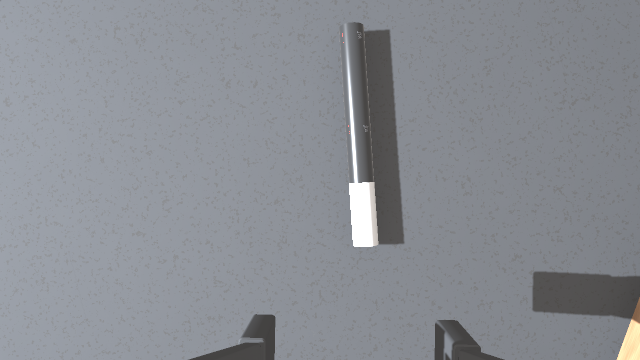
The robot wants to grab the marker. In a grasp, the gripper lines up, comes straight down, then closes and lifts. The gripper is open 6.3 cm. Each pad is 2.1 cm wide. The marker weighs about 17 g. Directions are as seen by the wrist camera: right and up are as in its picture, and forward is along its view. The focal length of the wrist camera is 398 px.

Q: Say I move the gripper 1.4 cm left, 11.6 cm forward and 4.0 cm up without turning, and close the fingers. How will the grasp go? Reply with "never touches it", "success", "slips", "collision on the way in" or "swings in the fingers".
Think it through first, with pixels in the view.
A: Open fingertips: [274, 217] and [365, 219]
Their height above the table: -0.9 cm
Way in: a finger hits the marker at [369, 241].
Answer: collision on the way in
